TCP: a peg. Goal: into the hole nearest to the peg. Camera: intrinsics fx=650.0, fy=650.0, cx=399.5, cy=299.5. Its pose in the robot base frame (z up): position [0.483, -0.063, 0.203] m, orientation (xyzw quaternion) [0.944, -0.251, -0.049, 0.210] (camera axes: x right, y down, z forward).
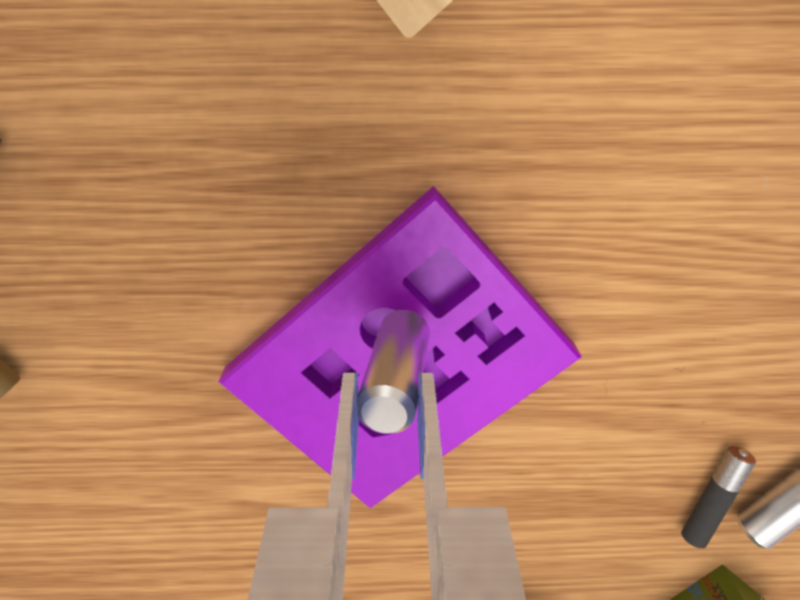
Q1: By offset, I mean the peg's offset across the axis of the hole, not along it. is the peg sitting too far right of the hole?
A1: yes
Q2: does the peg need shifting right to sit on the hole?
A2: no
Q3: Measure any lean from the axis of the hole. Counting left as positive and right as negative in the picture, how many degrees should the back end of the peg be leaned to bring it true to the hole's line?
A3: -9°
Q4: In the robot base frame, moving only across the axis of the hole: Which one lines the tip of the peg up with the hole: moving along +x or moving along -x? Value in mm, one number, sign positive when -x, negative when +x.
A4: +8.4
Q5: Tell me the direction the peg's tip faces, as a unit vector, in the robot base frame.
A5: [0.17, -0.01, -0.99]
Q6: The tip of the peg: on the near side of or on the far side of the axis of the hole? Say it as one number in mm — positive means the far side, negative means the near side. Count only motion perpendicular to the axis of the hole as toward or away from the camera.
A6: -4.7
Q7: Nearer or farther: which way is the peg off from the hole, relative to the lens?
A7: Nearer
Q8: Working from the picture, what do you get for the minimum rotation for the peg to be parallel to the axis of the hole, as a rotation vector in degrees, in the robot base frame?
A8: [0, 10, 0]
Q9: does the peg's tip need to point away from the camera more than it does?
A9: yes
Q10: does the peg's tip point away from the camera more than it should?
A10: no
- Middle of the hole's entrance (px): (384, 330)
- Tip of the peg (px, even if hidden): (405, 328)
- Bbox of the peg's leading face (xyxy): [387, 312, 424, 344]
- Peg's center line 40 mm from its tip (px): (386, 407)
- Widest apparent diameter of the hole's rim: 49 px
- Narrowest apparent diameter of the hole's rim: 43 px
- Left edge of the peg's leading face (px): (387, 327)
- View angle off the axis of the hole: 28 degrees
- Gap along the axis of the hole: 8.0 mm
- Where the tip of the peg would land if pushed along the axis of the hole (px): (405, 317)
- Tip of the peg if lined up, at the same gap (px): (383, 341)
